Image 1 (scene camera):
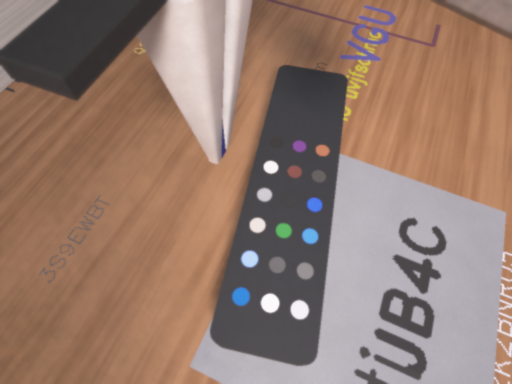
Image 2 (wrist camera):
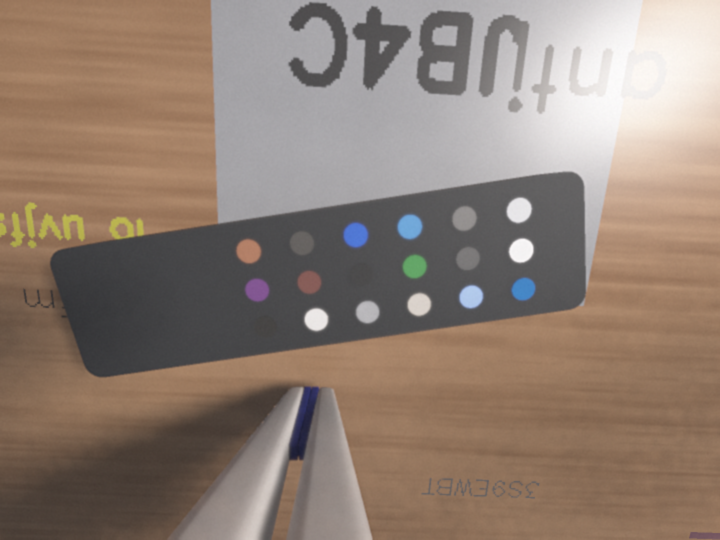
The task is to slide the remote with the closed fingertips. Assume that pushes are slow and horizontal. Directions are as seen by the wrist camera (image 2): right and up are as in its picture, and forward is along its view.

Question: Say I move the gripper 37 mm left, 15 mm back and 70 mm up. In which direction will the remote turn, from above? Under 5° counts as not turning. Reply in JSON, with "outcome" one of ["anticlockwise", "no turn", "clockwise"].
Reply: {"outcome": "clockwise"}
